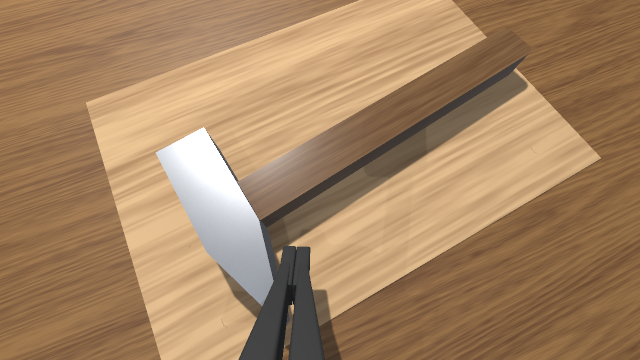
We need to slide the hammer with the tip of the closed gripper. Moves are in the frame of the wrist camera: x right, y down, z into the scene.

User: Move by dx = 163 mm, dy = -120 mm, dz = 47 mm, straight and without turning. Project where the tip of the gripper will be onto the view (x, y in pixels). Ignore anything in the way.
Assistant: (531, 70)

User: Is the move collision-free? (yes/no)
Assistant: yes

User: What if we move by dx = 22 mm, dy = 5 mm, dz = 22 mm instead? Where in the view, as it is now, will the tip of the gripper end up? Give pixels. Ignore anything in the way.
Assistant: (335, 254)

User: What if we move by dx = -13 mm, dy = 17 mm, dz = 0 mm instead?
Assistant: (273, 287)
